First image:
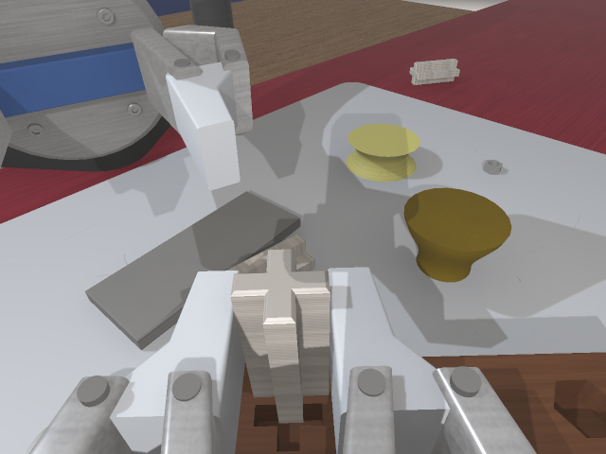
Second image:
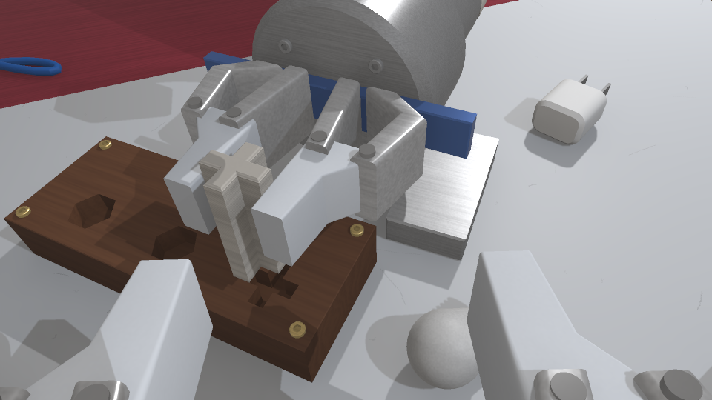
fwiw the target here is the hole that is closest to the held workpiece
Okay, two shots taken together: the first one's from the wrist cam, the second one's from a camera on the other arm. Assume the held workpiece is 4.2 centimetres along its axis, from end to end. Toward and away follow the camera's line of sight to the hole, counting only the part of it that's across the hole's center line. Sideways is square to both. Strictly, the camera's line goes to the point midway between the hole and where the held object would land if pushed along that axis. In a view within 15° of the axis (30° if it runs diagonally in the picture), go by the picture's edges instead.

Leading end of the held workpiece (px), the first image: (291, 386)
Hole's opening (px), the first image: (288, 414)
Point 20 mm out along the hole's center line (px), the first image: (285, 376)
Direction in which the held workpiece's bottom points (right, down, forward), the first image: [0.04, 0.76, 0.64]
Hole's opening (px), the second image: (270, 282)
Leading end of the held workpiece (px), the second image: (258, 258)
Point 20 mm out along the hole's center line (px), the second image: (259, 247)
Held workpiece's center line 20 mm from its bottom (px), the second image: (248, 217)
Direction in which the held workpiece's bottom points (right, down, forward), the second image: [0.01, 0.69, 0.72]
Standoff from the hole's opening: 14 mm
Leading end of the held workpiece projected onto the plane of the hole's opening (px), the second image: (266, 282)
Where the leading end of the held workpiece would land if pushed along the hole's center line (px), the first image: (293, 412)
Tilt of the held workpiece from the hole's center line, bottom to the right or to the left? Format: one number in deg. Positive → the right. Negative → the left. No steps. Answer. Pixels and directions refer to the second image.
-2
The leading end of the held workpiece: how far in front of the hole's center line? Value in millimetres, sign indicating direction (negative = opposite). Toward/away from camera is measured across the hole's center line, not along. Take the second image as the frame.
-1
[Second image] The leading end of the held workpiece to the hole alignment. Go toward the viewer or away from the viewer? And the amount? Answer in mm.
1 mm toward
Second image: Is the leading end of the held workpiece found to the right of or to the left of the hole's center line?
Left
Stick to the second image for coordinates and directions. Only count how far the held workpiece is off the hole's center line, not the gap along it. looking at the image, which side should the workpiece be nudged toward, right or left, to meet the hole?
right
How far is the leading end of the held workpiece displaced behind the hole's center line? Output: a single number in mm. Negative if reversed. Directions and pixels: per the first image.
0
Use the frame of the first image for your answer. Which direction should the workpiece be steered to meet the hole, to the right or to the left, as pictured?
It should be steered to the left.
